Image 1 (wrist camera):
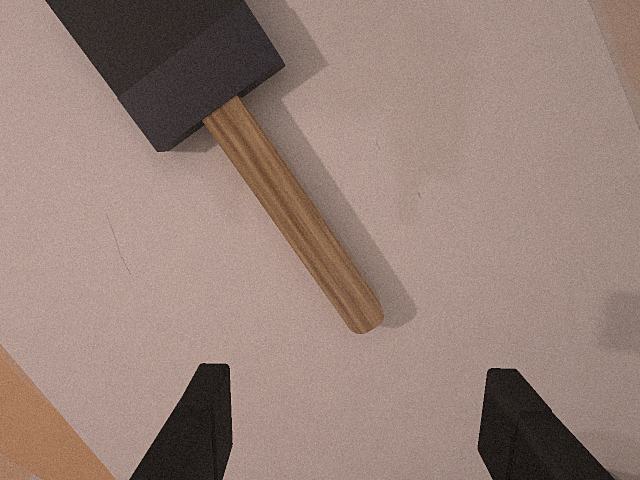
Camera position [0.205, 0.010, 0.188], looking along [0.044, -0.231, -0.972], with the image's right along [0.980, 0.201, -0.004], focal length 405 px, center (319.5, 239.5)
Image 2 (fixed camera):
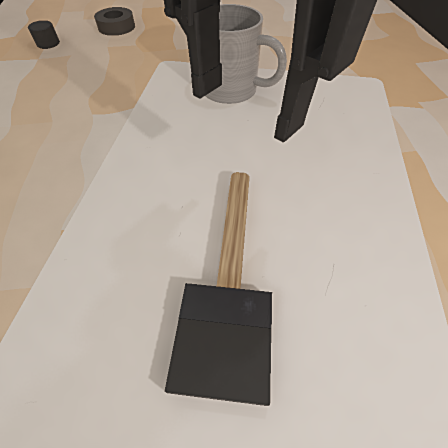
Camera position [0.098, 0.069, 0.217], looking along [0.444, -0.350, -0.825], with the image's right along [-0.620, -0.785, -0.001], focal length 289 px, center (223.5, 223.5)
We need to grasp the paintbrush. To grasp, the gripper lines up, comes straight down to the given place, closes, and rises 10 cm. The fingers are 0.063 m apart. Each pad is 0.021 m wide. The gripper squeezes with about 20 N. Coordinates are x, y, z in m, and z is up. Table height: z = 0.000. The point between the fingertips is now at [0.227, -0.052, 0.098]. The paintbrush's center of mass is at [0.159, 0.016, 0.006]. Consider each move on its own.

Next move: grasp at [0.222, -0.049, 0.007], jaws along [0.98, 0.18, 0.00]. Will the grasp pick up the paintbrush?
Yes

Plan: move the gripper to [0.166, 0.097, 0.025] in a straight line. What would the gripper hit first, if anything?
Nothing

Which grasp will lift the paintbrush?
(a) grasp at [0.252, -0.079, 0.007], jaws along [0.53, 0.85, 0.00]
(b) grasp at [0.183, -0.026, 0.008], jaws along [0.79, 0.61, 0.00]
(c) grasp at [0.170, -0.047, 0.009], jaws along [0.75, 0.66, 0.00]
(b)

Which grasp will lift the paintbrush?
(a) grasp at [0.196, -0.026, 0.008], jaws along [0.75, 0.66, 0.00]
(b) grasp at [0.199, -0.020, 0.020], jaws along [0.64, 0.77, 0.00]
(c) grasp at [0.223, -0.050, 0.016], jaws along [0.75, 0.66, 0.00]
(a)

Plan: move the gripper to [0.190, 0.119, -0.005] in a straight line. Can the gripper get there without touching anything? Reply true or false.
false

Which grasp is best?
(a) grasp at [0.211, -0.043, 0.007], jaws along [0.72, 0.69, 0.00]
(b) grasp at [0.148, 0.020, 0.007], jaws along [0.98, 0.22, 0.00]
(a)

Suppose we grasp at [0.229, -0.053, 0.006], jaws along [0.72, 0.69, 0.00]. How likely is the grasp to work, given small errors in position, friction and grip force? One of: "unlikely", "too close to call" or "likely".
likely

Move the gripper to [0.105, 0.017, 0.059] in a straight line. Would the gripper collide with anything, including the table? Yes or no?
No

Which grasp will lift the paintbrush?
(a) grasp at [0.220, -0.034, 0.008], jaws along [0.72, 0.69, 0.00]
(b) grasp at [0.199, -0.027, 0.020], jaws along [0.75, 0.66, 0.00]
(a)
